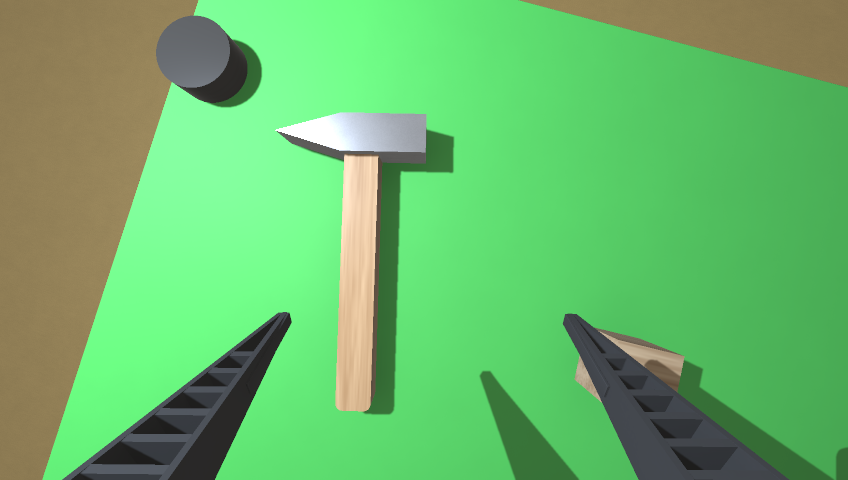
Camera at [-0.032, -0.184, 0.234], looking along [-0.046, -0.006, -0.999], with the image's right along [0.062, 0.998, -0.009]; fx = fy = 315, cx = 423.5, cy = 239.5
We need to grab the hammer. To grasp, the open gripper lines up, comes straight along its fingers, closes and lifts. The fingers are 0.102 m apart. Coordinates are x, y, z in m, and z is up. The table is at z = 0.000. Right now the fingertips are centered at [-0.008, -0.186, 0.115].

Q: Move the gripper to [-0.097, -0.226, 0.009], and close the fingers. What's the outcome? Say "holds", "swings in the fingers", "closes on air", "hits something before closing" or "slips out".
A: holds

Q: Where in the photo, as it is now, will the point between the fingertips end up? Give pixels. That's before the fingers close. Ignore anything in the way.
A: [363, 167]

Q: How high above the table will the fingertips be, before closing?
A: 0.009 m

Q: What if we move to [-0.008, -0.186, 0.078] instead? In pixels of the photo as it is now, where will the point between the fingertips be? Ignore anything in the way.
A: [426, 303]

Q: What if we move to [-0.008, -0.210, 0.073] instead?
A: [378, 304]

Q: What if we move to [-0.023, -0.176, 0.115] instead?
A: [451, 275]

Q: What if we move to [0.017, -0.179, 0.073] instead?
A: [442, 352]

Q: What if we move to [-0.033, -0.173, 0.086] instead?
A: [450, 250]

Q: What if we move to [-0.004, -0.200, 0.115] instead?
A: [390, 331]

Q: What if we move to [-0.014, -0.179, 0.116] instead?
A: [444, 301]

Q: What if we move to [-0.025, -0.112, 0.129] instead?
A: [646, 260]
